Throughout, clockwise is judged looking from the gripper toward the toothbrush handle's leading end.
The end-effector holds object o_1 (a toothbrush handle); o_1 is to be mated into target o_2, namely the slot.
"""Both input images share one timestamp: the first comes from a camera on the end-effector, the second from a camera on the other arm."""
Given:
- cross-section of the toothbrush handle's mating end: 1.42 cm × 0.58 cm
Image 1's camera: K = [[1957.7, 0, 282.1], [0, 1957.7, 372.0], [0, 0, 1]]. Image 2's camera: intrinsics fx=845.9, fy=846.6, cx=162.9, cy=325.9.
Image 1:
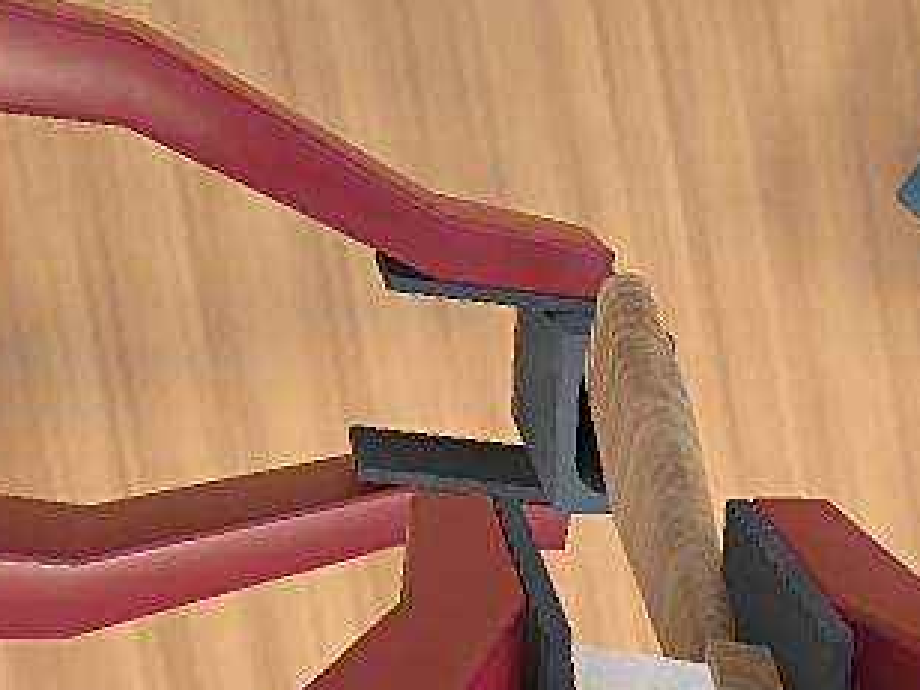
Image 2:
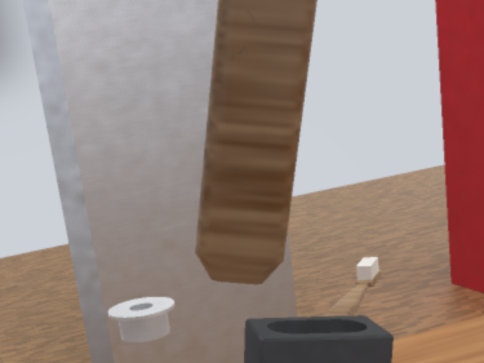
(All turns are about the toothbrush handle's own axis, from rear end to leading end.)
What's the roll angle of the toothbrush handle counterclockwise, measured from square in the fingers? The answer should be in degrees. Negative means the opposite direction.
-7.2

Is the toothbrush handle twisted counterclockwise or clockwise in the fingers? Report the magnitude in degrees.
7.2 degrees clockwise
